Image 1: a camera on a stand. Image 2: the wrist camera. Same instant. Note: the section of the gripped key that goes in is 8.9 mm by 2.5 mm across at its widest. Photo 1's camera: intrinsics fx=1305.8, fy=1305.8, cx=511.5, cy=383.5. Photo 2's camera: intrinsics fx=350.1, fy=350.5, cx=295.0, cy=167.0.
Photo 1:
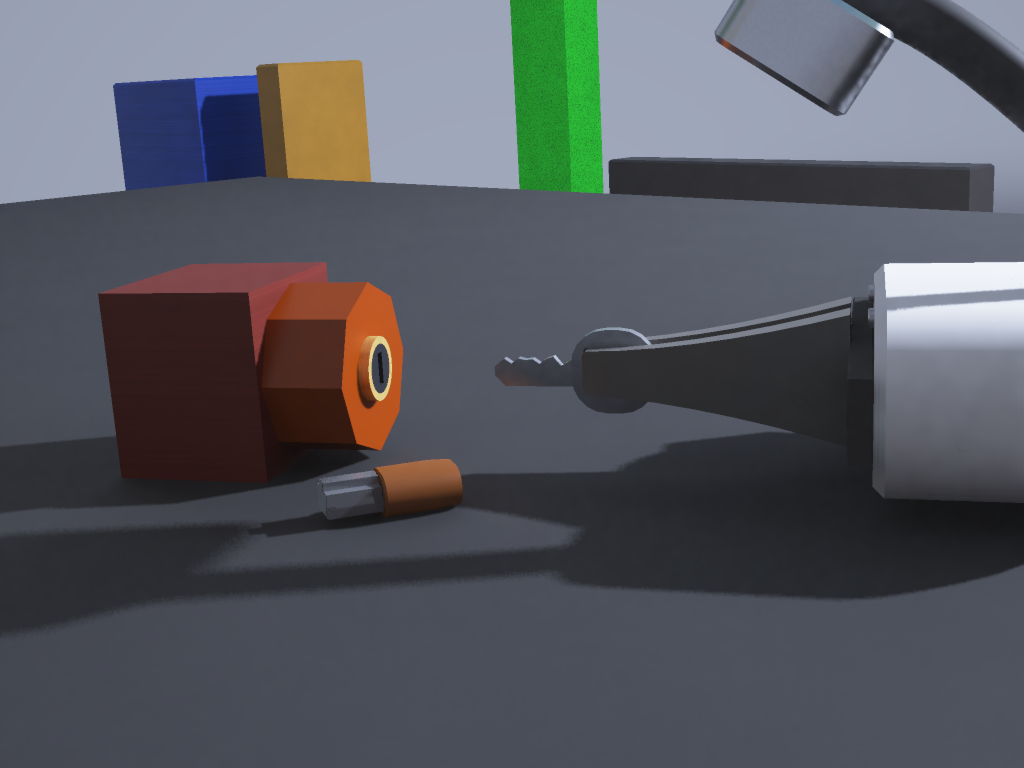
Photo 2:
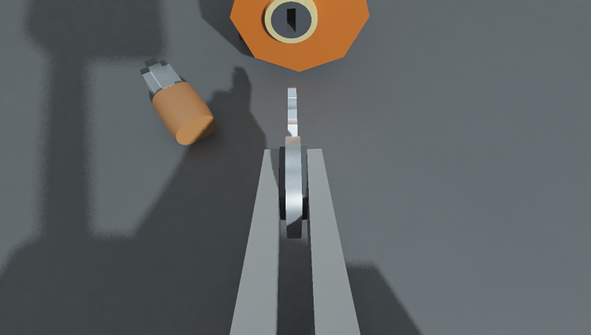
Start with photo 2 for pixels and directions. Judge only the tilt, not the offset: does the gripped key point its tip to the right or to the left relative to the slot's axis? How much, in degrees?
0 deg
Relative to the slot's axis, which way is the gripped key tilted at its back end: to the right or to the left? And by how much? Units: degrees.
0 deg
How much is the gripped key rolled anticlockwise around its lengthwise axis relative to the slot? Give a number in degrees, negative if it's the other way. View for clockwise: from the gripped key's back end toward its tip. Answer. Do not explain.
0
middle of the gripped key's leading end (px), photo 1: (496, 369)
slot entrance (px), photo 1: (380, 368)
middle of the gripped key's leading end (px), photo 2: (292, 90)
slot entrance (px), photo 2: (291, 20)
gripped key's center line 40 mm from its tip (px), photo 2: (293, 206)
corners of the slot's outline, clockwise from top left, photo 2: (286, 8), (295, 8), (295, 32), (286, 32)
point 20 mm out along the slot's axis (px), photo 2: (291, 56)
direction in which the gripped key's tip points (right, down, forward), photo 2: [-0.02, -0.83, 0.56]
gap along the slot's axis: 35.5 mm
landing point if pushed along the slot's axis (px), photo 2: (291, 21)
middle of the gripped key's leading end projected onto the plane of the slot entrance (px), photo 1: (380, 368)
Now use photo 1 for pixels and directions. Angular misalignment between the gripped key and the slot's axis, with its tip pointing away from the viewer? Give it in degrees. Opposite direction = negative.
0
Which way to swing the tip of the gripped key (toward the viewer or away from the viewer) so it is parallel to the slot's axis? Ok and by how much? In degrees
0 deg
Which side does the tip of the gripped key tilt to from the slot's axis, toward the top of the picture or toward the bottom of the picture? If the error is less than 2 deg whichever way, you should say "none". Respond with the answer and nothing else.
none
